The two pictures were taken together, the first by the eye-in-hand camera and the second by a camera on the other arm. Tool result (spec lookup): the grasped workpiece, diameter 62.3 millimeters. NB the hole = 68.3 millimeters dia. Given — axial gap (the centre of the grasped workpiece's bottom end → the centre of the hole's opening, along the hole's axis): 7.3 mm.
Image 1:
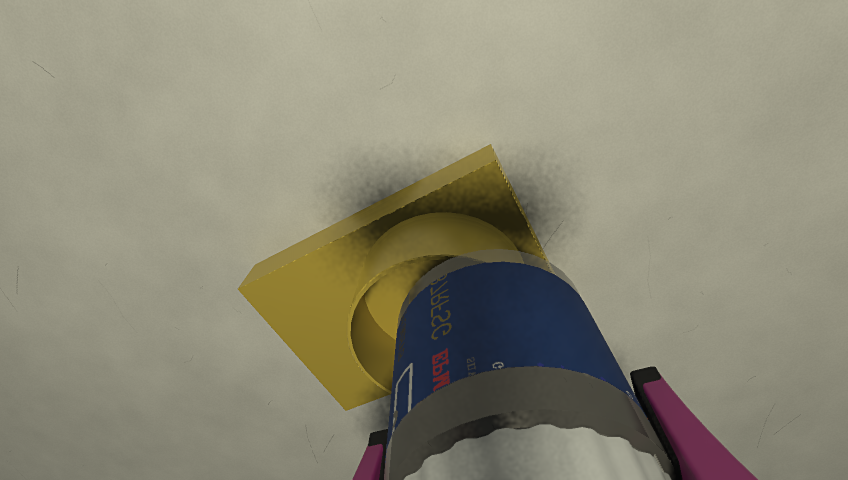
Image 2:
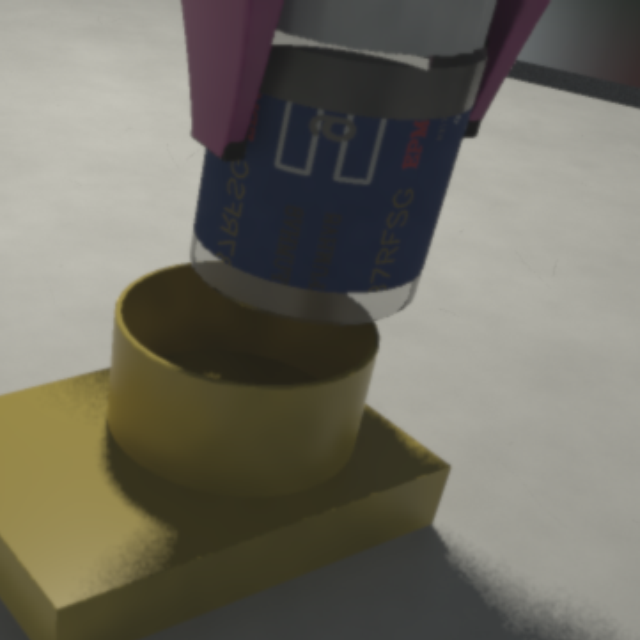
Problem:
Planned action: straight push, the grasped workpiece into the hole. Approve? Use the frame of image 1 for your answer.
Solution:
No. Tilt the grasped workpiece's back end 2° left, pivoting on its leading end. Shift the grasped workpiece 17 mm left and 11 mm to the far side. Then slide it straight in.
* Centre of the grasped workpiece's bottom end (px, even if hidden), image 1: [489, 327]
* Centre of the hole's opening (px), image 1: [443, 339]
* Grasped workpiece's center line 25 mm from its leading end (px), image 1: [500, 382]
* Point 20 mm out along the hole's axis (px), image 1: [442, 380]
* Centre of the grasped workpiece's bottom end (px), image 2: [300, 275]
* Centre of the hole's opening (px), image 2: [246, 317]
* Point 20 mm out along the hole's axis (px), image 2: [257, 248]
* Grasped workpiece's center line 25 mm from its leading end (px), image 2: [320, 186]
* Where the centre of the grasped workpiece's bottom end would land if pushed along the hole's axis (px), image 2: [295, 299]
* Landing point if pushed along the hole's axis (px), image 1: [487, 313]
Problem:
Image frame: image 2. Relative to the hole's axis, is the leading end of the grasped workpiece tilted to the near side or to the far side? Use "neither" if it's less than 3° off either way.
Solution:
neither
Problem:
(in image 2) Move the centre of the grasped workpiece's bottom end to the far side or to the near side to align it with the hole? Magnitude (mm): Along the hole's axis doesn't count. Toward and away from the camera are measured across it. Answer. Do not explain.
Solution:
Near side, 15 mm
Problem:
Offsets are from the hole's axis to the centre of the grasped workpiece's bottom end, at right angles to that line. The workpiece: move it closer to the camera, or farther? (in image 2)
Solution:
Closer
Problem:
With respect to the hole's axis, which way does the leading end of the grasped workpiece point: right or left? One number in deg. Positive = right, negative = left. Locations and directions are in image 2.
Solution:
-2
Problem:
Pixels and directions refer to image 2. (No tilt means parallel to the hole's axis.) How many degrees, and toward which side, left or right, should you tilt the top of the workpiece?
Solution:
2 degrees, left
